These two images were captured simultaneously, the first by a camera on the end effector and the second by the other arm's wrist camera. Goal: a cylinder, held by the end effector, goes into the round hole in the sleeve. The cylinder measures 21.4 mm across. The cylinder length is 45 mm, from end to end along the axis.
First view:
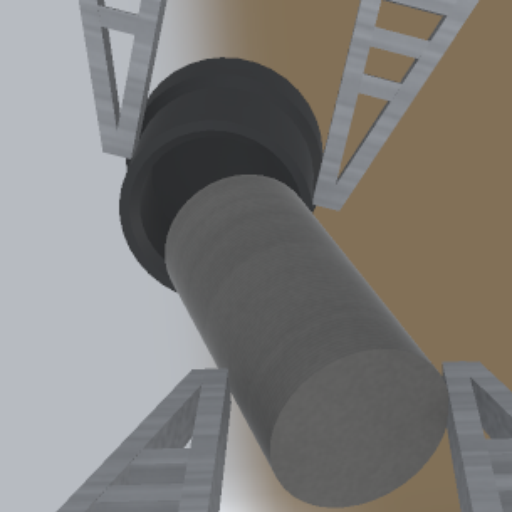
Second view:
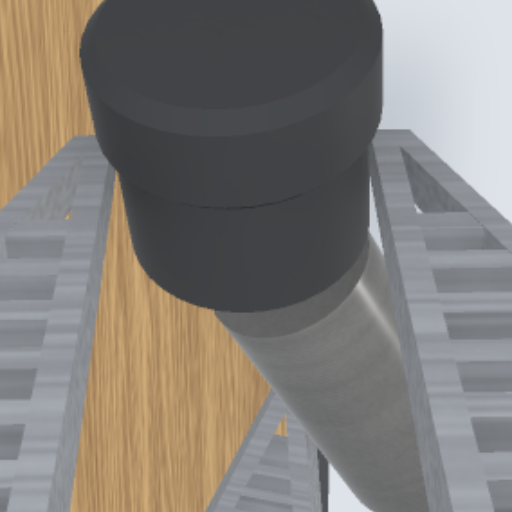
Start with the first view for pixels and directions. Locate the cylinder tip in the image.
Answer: [240, 246]
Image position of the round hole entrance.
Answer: [216, 215]
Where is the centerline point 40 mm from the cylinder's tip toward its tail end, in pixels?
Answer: [345, 406]
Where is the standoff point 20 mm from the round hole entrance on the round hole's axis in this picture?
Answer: [205, 273]
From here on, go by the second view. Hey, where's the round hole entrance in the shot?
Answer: [249, 220]
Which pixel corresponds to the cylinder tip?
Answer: [287, 264]
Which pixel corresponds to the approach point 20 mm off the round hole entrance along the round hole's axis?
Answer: [260, 327]
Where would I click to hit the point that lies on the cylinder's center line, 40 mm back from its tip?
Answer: [401, 433]
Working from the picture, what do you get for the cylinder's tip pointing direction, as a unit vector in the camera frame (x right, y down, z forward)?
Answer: [-0.44, -0.65, -0.62]
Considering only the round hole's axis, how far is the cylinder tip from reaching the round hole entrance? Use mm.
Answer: 8.5 mm
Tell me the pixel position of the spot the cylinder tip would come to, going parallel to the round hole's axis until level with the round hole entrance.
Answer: [283, 216]
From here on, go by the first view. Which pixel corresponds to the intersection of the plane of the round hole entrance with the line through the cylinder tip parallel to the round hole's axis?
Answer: [243, 222]
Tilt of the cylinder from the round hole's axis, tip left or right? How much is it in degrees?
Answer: left, 21°
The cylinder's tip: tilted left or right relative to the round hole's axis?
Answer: left
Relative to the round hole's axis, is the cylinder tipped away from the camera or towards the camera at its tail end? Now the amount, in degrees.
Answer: away, 1°
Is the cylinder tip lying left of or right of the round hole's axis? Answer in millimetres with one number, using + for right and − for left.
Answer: 4.0
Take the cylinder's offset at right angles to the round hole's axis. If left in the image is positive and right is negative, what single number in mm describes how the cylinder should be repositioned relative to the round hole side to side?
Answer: +4.0 mm
